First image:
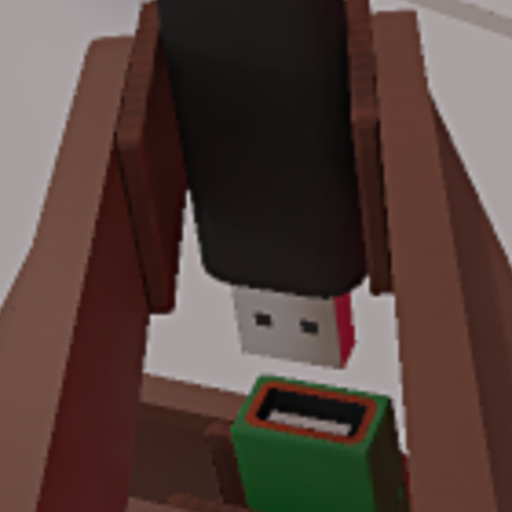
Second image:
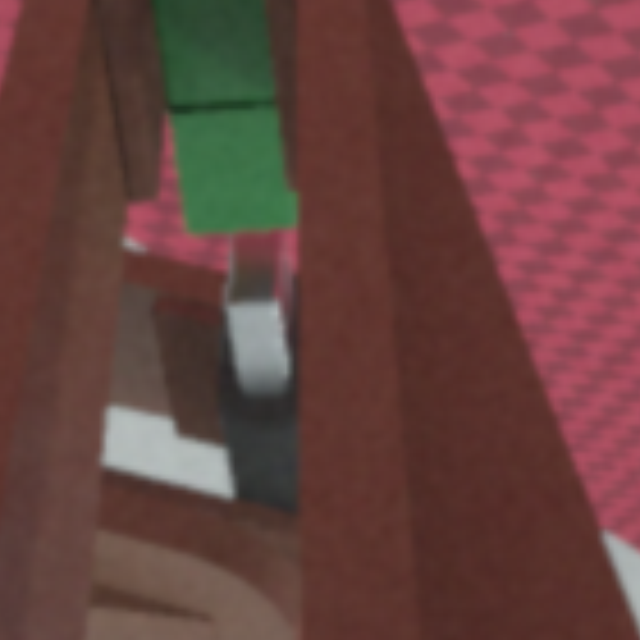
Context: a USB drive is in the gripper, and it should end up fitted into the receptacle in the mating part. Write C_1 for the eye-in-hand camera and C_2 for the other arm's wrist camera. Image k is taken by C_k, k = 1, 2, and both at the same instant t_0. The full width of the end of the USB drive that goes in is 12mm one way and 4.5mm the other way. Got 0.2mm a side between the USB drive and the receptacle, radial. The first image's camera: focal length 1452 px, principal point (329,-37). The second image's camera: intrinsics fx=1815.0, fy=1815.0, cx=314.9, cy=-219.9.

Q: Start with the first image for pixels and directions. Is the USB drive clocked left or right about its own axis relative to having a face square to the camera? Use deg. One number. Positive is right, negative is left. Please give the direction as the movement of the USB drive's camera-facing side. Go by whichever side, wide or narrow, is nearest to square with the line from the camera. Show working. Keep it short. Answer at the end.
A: Across its tip, its midline runs from (248,339) to (350,357)
Square to the camera, that would run from (245,357) to (352,340)
So it's rolled about 26° left
=> -26
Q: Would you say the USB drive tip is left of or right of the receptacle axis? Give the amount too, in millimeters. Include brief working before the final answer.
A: Tip at (299,348), receptacle at (311,412)
Gap along the axis ≈ 9.8 mm
Pushed straight in, it lands at (311,412)
Its miss has a component of 0.3 px right
Scale that way ≈ 8.84 px/mm
Offset = 0.3 / 8.84 = 0.0 mm
=> 0.0 mm
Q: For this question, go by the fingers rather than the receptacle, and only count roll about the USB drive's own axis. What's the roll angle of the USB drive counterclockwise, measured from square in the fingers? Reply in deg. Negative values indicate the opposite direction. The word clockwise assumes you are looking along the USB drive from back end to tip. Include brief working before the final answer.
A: Across its tip, its midline runs from (248,339) to (350,357)
Square in the fingers, that would run from (244,353) to (353,344)
So it's rolled about 20° clockwise
=> -20
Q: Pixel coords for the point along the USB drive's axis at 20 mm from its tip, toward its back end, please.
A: (278,204)
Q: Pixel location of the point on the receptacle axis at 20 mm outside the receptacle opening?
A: (284,277)
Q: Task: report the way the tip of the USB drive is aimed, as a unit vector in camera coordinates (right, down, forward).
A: [0.10, 0.87, 0.48]
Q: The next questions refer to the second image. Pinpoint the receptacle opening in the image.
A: (244,165)
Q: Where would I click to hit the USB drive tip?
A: (254,250)
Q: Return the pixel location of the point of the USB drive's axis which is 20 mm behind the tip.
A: (278,402)
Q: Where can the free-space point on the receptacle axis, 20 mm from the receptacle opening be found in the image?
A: (265,334)
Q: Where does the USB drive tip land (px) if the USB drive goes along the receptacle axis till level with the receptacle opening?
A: (243,165)
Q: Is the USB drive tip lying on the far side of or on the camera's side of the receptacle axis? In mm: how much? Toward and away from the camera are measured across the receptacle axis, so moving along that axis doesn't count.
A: 0.1 mm to the far side
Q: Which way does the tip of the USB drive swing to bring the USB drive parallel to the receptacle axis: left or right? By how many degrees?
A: 1° right
